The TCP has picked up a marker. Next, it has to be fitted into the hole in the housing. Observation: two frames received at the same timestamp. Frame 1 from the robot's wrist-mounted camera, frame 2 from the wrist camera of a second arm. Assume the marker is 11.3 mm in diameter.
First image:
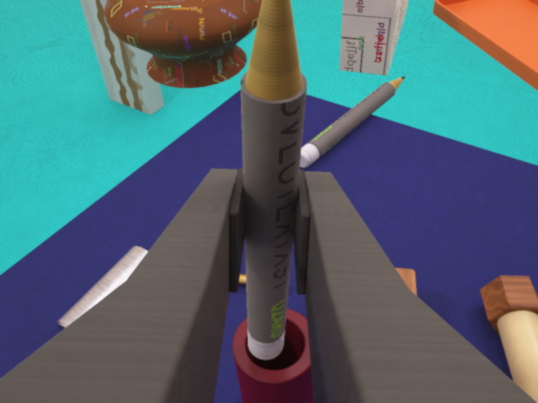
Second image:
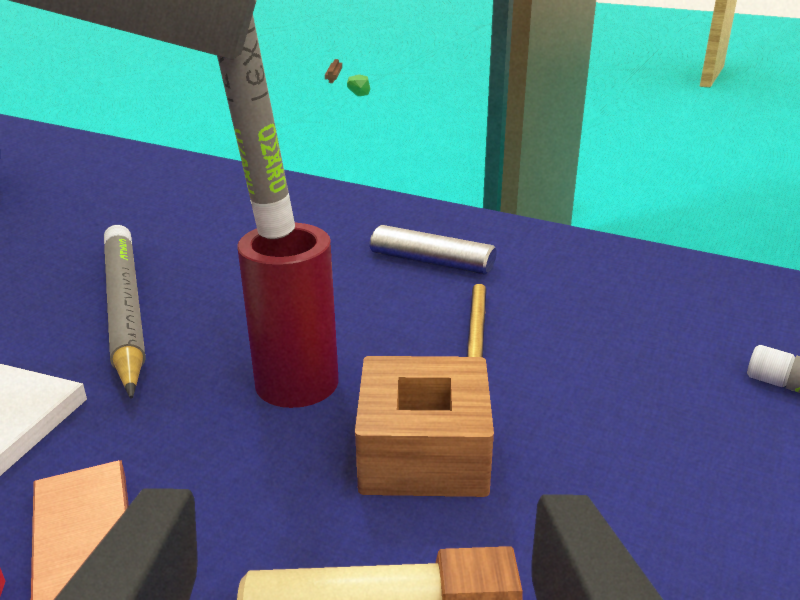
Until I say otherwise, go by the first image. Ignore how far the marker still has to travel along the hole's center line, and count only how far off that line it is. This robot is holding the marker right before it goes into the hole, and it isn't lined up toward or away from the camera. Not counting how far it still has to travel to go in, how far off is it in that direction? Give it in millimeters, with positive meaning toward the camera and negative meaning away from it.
+1.7 mm
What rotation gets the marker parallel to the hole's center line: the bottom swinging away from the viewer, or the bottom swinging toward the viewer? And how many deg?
6° toward
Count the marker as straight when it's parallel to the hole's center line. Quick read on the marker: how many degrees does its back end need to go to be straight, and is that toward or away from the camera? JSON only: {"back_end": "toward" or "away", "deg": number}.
{"back_end": "away", "deg": 6}
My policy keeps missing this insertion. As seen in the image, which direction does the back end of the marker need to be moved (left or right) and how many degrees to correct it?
Left, 3 degrees
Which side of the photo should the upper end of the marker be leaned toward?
The left.
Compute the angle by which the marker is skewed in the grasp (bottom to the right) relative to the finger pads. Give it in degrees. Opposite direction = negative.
0
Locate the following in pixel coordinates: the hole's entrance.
(275, 342)
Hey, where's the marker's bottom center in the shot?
(265, 344)
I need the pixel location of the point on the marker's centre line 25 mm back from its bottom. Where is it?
(266, 304)
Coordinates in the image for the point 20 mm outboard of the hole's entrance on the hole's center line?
(272, 306)
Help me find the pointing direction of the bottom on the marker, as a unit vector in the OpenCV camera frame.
[-0.02, 0.66, 0.75]
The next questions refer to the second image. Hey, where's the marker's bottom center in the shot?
(277, 230)
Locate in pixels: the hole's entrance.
(284, 241)
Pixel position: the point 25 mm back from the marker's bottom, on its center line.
(260, 154)
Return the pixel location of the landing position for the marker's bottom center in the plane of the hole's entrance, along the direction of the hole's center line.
(277, 237)
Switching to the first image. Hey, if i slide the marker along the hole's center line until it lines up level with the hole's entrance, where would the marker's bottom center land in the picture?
(266, 347)
